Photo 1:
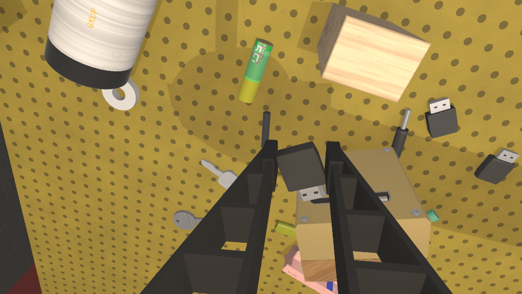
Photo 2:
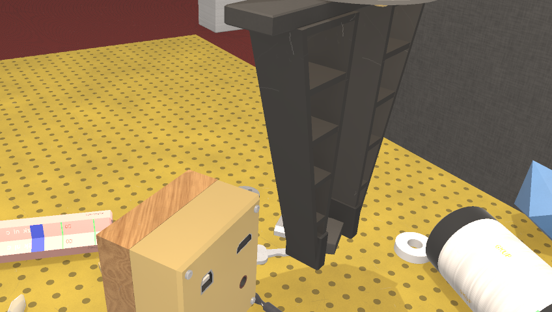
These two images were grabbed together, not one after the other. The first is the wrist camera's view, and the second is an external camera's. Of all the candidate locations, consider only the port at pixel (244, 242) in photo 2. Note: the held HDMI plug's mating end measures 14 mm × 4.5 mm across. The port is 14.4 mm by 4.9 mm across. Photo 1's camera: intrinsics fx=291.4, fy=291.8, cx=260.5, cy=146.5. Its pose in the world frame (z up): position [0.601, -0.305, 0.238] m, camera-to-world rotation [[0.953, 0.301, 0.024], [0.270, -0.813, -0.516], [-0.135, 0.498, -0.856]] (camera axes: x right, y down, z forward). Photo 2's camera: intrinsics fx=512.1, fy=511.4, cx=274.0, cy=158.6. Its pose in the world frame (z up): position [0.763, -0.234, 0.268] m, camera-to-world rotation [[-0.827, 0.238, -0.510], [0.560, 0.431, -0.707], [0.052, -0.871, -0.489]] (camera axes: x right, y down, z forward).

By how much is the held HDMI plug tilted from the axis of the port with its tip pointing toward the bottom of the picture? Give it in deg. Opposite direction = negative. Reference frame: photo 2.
6
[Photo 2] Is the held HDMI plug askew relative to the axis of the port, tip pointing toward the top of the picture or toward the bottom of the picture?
Down
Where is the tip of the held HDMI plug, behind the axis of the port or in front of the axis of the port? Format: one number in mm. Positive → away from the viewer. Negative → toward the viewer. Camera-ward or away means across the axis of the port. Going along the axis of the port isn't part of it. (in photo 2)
-7.6
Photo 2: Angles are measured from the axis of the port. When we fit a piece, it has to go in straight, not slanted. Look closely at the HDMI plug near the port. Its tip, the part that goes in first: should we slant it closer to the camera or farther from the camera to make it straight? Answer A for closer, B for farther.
B
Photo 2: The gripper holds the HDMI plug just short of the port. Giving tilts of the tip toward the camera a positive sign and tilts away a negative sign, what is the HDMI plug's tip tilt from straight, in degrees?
+7°
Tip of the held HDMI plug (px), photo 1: (312, 197)
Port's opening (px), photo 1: (322, 200)
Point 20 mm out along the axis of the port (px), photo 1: (318, 173)
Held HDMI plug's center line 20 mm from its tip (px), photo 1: (301, 167)
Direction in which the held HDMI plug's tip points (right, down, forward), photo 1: [0.36, 0.83, 0.42]
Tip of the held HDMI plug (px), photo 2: (278, 223)
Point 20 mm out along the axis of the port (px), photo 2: (278, 255)
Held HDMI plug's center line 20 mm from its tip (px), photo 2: (316, 232)
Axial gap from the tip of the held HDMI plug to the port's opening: 16.7 mm
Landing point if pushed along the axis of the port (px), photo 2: (249, 212)
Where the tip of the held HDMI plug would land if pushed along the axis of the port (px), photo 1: (316, 220)
